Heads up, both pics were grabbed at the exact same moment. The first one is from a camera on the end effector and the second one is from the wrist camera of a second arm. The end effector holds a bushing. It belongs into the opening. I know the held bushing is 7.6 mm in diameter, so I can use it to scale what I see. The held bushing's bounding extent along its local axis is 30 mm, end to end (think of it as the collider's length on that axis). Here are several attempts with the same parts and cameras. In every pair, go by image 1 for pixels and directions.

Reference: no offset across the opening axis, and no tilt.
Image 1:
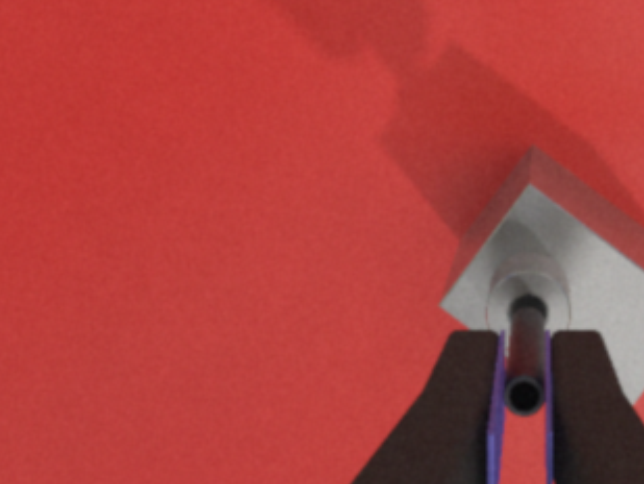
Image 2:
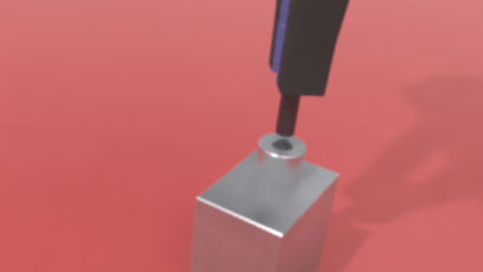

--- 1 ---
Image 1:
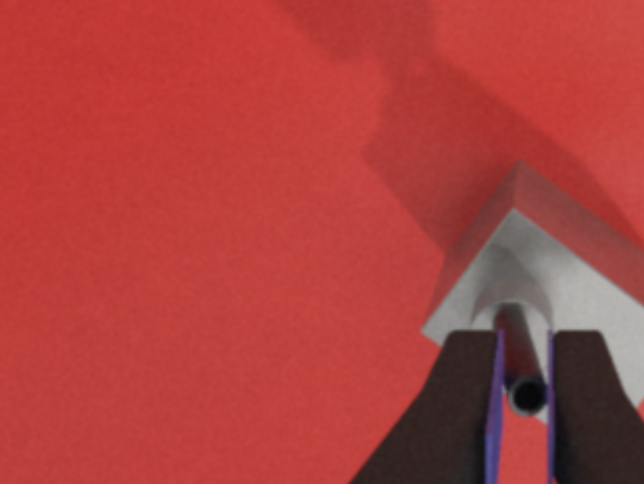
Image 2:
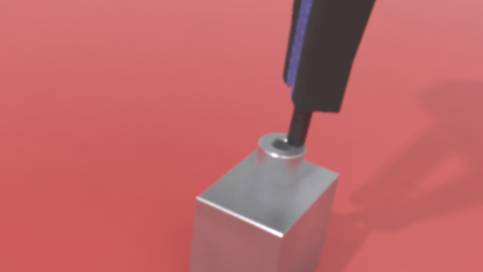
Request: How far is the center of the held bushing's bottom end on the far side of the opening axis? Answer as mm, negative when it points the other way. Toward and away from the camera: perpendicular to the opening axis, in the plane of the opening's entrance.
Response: -5.0

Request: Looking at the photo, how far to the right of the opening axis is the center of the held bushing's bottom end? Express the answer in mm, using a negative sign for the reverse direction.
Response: -0.6
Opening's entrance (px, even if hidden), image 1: [510, 343]

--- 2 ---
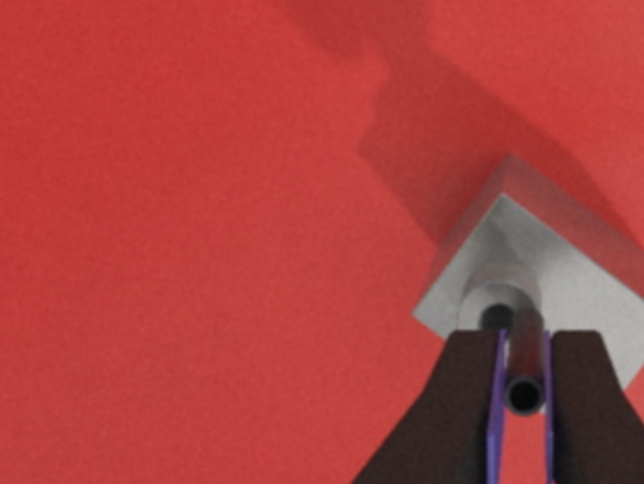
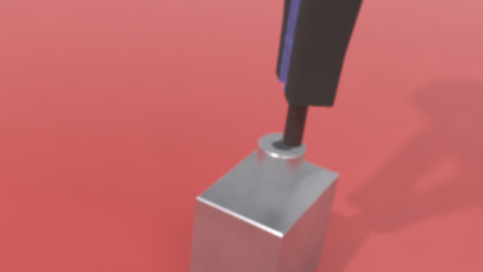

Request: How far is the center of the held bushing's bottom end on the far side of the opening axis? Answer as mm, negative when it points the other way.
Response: -2.4

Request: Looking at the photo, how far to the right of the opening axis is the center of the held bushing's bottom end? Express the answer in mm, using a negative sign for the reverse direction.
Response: 6.3
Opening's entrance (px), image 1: [498, 323]

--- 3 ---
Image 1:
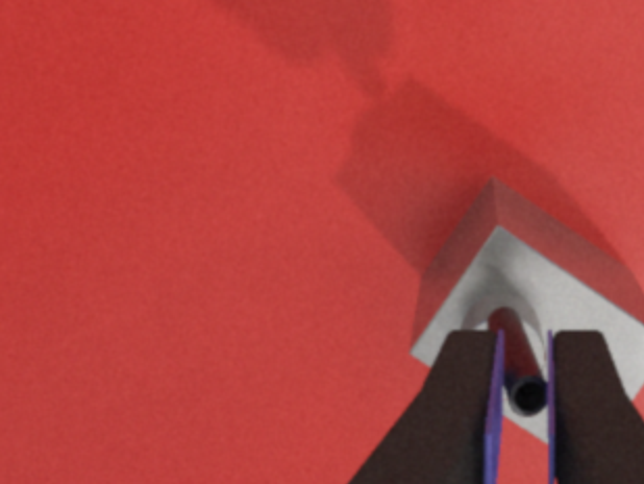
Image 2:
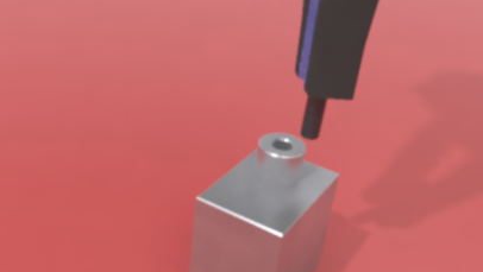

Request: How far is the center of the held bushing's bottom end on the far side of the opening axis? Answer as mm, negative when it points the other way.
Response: -10.0
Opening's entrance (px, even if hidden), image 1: [503, 358]

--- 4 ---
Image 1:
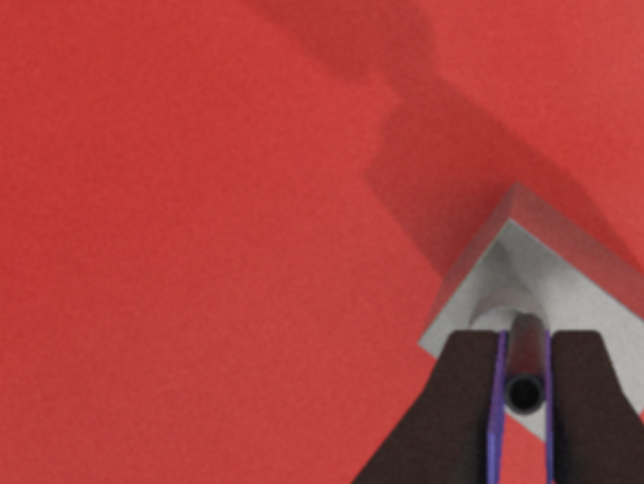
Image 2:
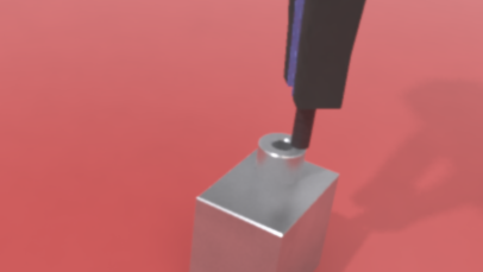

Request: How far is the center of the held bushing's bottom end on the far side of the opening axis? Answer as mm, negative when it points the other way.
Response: -5.9

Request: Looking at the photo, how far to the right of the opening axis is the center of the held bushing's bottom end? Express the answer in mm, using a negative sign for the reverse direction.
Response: 4.2
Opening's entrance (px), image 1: [506, 351]

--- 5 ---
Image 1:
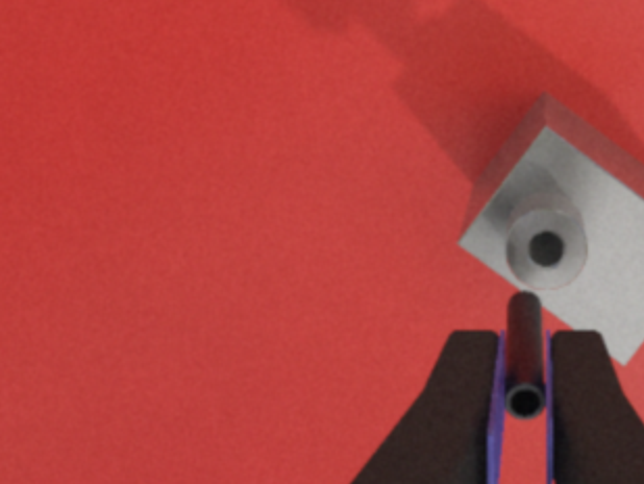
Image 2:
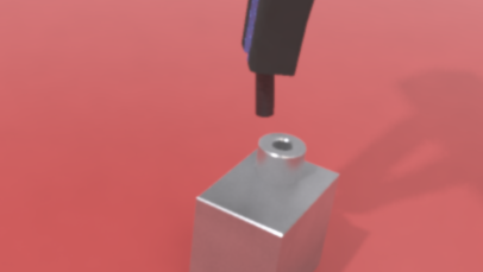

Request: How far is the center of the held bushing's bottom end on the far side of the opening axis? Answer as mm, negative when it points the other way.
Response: 8.0

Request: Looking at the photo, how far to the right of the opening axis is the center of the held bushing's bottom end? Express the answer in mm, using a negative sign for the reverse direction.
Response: -4.7
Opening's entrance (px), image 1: [546, 250]
